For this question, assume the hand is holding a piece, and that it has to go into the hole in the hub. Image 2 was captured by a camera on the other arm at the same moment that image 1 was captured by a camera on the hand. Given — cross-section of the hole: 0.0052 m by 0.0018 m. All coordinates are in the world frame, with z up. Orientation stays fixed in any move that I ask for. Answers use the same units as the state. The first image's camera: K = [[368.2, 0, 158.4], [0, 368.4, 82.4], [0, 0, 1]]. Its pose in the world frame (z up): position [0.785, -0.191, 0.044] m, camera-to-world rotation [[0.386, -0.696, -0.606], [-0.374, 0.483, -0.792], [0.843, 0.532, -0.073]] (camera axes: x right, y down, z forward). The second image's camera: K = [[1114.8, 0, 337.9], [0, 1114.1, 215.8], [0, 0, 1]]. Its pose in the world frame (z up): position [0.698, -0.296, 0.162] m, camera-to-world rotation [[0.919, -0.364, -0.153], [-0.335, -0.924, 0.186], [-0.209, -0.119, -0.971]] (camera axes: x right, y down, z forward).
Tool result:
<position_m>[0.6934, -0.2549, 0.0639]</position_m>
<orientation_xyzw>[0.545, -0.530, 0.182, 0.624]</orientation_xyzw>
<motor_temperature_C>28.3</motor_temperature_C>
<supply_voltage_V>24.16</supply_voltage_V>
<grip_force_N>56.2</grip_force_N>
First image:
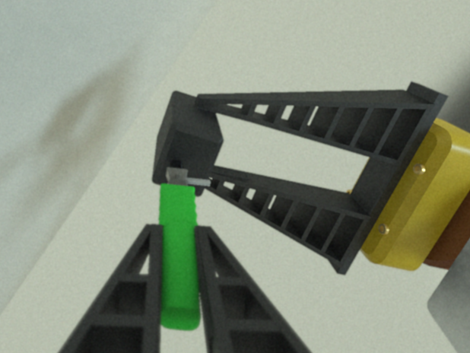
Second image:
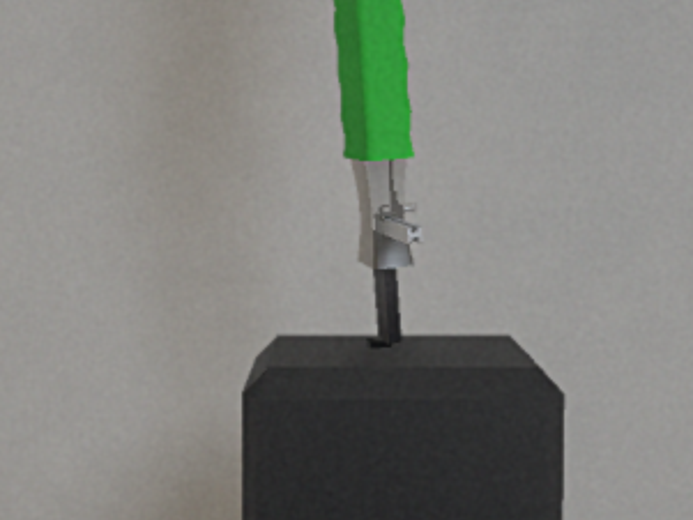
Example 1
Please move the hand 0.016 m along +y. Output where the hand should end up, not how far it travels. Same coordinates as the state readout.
[0.6934, -0.2389, 0.0639]
